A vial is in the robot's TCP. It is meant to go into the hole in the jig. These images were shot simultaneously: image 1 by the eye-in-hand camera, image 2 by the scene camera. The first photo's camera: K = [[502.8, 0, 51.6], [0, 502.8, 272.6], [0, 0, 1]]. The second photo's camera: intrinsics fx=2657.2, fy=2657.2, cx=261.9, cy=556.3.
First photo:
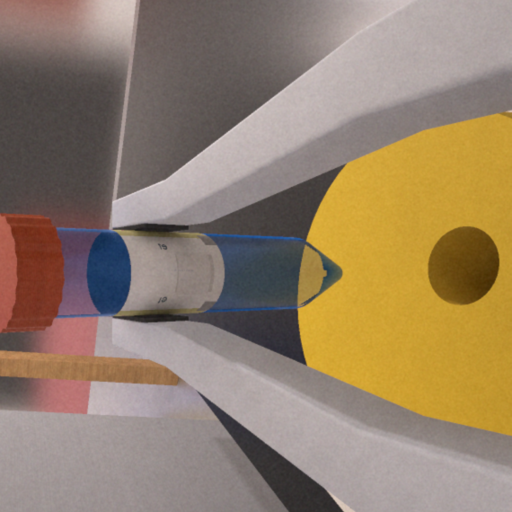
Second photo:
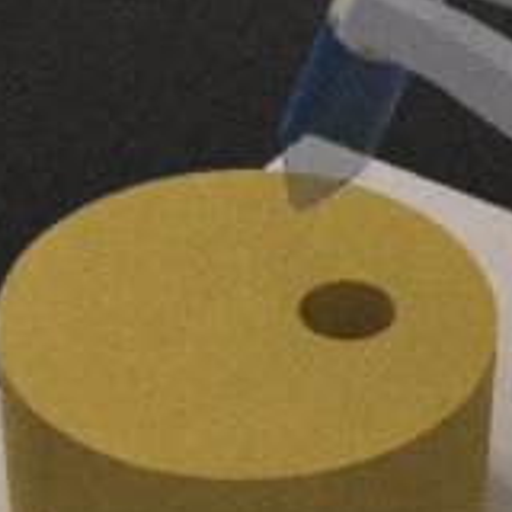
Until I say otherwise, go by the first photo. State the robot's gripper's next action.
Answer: Tilt the vial's tail end 3° toward the top of the picture and 19° to the far side, pivoting on its tip. Shift the vial 5.3 mm toward the top of the picture and 10.5 mm to the near side. Then slide it straight in.
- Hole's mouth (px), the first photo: x=460, y=265
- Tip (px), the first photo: x=334, y=273
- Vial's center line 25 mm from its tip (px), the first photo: x=277, y=273
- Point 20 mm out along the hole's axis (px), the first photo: x=398, y=260
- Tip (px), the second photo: x=299, y=202
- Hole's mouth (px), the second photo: x=347, y=310
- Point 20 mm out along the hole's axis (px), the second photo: x=348, y=242
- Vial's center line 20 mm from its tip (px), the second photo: x=325, y=142
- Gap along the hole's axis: 32.3 mm
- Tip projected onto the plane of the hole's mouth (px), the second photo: x=298, y=313
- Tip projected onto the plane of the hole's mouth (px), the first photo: x=429, y=280
